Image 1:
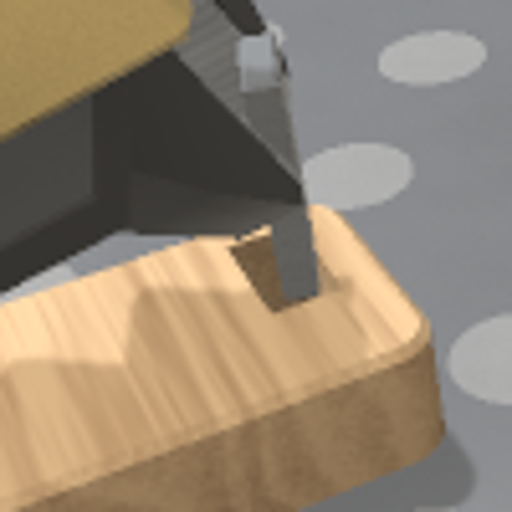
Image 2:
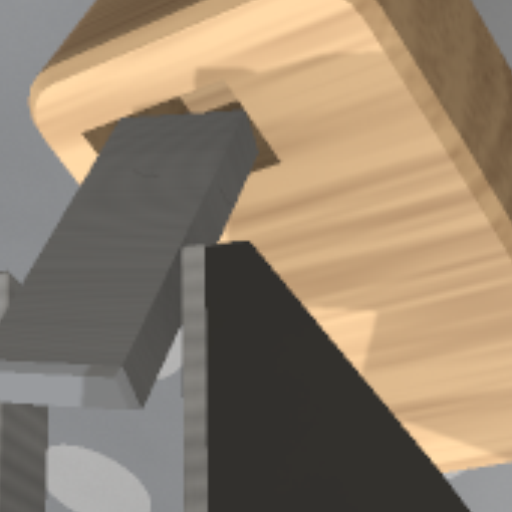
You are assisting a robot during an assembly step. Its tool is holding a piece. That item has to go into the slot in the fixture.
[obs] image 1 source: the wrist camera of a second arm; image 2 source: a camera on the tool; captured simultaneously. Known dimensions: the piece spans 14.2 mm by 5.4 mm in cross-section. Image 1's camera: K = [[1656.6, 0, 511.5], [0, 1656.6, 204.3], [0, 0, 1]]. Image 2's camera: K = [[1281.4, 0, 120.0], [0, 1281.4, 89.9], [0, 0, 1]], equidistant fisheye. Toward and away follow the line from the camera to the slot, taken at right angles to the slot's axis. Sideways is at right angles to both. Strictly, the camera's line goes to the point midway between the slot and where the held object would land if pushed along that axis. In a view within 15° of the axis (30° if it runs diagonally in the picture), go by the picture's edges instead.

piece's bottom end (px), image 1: [300, 271]
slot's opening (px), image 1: [283, 267]
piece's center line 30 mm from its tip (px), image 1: [266, 102]
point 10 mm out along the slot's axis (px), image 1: [272, 212]
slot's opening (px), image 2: [178, 147]
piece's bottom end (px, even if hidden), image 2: [190, 130]
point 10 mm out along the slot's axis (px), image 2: [143, 207]
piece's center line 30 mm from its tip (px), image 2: [85, 332]
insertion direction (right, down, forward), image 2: [0.39, -0.57, 0.72]
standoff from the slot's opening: 0.4 mm
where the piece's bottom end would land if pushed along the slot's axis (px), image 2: [192, 128]
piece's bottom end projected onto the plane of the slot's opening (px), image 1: [301, 274]

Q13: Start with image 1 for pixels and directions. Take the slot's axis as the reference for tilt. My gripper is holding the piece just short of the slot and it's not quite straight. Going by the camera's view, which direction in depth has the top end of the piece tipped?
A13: Toward the camera

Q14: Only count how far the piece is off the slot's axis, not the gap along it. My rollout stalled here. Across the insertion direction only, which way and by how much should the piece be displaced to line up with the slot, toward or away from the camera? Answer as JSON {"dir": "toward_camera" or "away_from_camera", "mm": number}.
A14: {"dir": "away_from_camera", "mm": 2.6}

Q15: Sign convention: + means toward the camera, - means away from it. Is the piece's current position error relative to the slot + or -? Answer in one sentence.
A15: The error is +.

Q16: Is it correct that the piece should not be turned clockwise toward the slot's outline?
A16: Yes

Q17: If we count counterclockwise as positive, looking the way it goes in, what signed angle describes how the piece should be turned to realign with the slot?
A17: 18°
